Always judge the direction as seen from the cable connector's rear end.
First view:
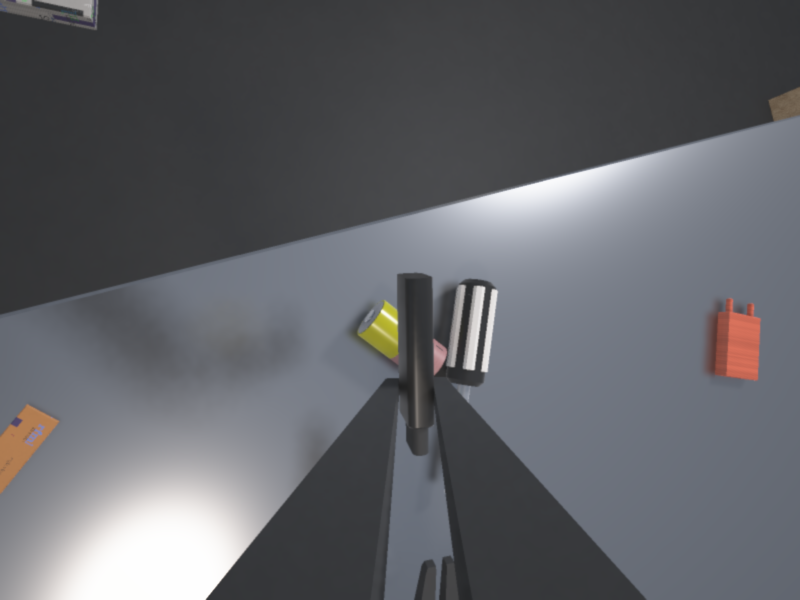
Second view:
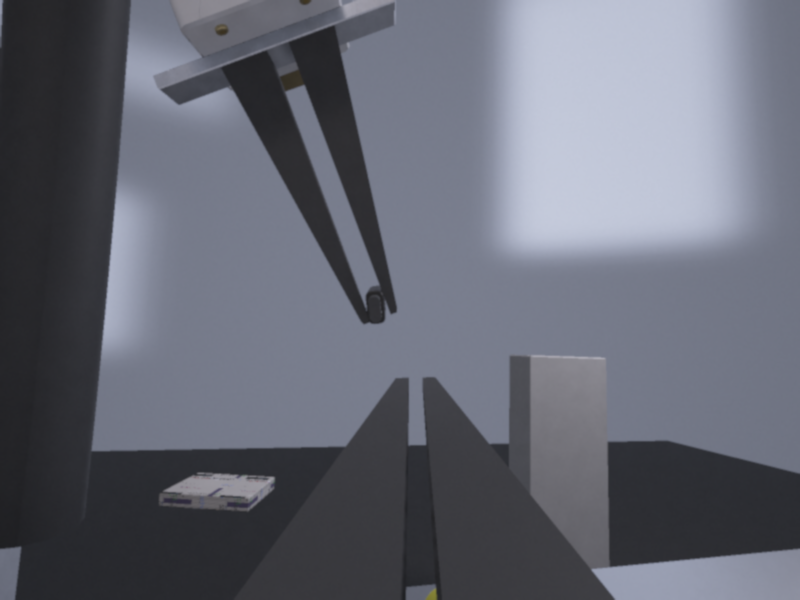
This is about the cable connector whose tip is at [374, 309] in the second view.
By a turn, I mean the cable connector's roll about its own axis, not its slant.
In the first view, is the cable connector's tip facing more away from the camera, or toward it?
away
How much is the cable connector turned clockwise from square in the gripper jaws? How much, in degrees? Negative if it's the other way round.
-14
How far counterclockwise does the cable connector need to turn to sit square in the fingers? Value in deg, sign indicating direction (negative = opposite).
-14
